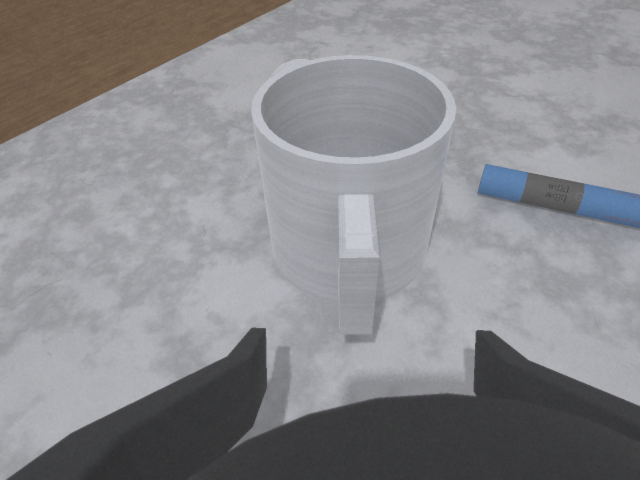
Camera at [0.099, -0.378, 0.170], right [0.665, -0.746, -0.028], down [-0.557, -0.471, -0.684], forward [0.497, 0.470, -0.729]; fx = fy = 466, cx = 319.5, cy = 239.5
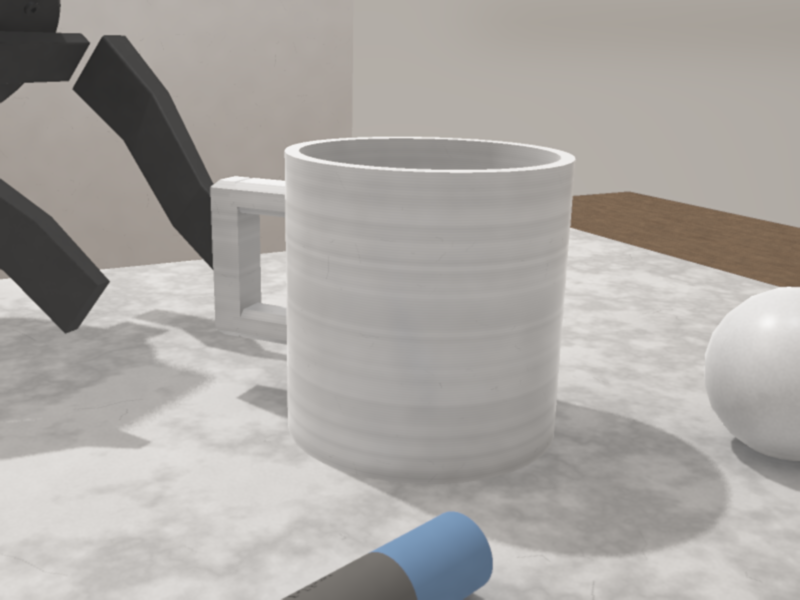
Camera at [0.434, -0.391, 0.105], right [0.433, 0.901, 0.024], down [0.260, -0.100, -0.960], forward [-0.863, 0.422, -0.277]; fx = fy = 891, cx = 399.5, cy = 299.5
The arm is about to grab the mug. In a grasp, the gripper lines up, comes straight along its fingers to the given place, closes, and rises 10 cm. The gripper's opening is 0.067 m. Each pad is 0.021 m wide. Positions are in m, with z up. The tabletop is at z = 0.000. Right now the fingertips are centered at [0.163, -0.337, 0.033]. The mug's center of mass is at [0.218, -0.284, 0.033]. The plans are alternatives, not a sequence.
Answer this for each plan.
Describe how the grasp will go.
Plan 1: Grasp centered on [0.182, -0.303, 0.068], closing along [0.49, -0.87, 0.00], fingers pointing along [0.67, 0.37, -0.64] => It's held firmly, and lifts cleanly.
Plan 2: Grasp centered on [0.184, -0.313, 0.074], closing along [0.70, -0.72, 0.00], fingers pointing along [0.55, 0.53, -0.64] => The fingers miss it, and close on air.
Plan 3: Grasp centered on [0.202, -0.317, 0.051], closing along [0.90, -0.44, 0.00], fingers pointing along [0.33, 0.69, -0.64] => It's held firmly, and lifts cleanly.
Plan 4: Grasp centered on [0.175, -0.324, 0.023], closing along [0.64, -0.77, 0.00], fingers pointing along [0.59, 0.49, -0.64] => It's held firmly, and lifts cleanly.
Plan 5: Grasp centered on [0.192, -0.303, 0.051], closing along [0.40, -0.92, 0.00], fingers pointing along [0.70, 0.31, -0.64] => It's held firmly, and lifts cleanly.
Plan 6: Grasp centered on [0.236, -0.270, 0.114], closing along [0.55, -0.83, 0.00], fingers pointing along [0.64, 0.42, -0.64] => The fingers miss it, and close on air.
